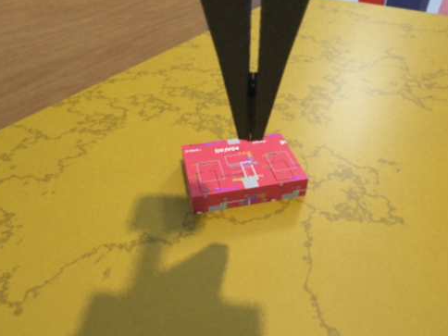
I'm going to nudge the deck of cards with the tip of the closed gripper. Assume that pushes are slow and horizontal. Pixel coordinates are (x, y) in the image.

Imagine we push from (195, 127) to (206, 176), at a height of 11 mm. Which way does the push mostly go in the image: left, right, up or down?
down

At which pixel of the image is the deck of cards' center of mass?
(241, 169)

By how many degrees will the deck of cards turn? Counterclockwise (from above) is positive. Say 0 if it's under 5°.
40
